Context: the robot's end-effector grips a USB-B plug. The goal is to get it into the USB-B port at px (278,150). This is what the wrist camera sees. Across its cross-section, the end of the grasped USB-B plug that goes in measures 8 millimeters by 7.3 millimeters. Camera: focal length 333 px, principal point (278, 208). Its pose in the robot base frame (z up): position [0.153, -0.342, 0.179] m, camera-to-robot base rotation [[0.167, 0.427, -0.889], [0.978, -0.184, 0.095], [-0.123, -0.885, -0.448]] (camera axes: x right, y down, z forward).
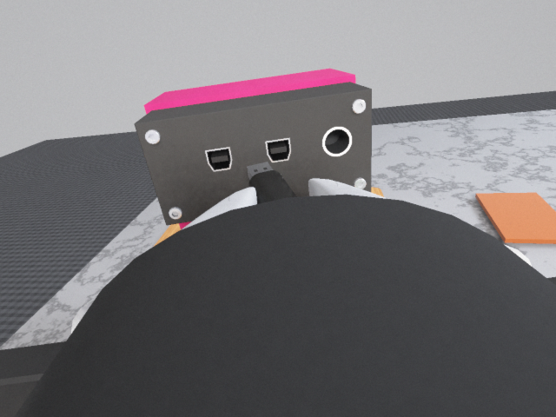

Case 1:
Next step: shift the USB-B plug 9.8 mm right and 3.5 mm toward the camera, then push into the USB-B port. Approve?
No. Tilt the USB-B plug's tail end 9 degrees left and 6 degrees toward the camera, pivoting on its tip. Then make that move, and guide it straight in.

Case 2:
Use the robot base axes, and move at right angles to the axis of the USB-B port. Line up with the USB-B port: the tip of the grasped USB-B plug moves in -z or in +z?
+z

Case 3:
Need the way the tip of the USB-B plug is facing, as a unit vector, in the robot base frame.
[-0.99, -0.10, 0.09]

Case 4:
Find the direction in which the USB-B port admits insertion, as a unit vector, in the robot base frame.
[-1.00, 0.06, 0.00]

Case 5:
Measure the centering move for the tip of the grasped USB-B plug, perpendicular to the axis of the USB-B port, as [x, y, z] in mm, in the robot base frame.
[0.6, 9.4, 4.6]

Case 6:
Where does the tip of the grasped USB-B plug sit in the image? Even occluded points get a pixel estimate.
(258, 172)

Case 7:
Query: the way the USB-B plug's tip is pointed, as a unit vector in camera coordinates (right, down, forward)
[-0.28, -0.48, 0.83]

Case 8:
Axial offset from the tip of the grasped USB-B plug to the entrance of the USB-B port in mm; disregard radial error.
8.7 mm

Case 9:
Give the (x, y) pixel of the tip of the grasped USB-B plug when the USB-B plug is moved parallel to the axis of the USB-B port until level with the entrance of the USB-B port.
(257, 165)
